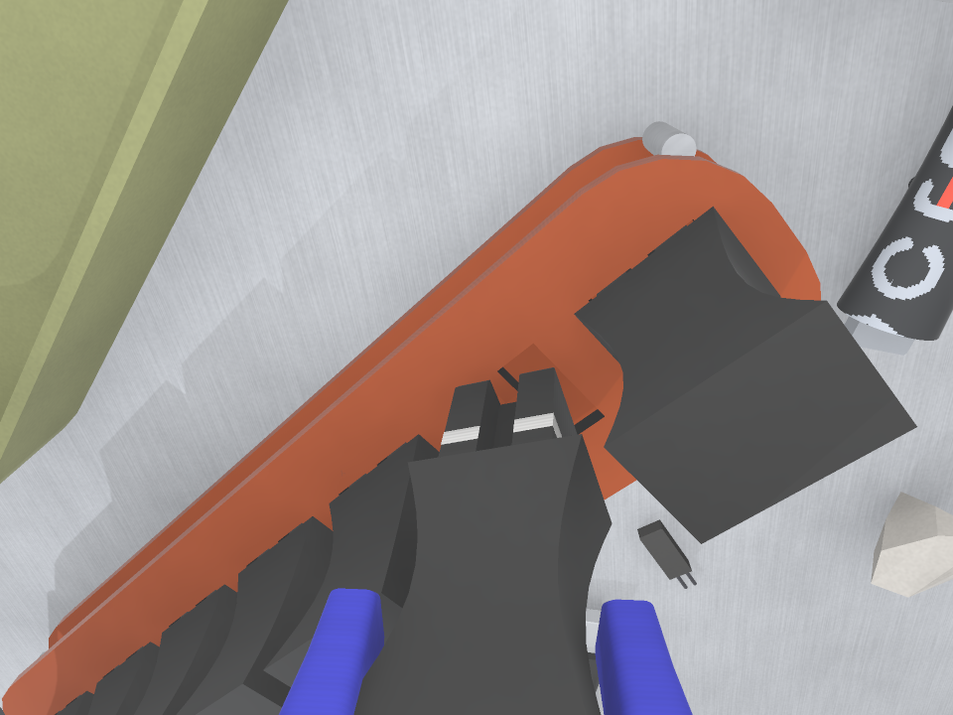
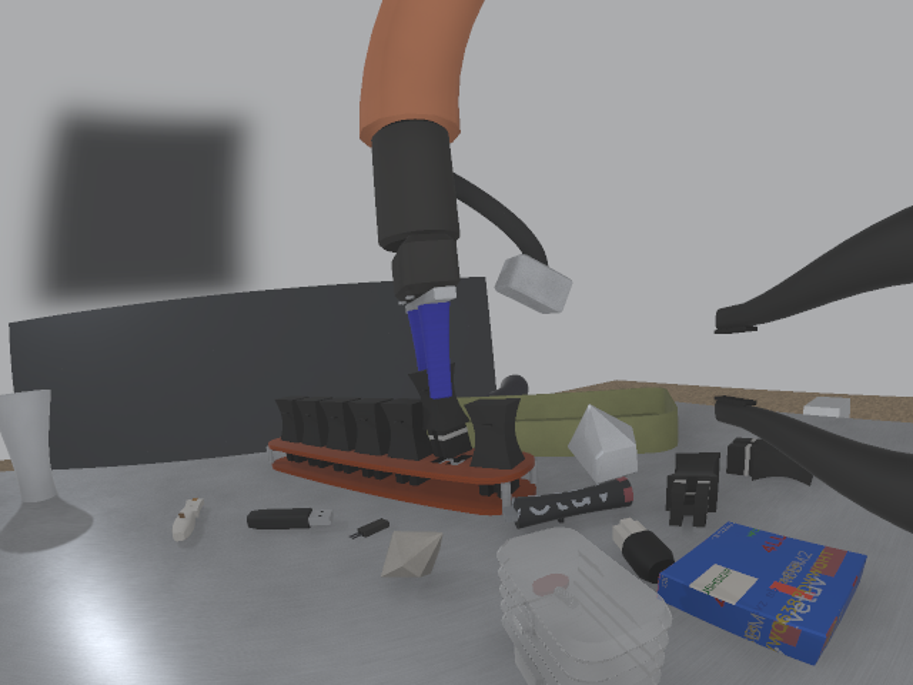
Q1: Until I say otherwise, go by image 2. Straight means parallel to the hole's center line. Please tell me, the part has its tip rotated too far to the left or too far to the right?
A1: Too far to the right.
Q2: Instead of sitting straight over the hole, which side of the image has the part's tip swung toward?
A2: Right
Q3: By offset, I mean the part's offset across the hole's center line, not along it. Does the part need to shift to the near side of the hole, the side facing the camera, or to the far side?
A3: near
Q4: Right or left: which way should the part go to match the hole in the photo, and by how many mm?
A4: Left, 1.3 mm
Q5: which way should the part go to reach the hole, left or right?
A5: left
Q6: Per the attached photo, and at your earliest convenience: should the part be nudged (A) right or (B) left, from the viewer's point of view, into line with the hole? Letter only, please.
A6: B
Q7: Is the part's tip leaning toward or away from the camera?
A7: It's leaning toward the camera.
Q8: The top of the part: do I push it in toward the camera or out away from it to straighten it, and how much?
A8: In toward the camera, 2 degrees
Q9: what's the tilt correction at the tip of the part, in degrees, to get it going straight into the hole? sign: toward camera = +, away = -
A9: -2°
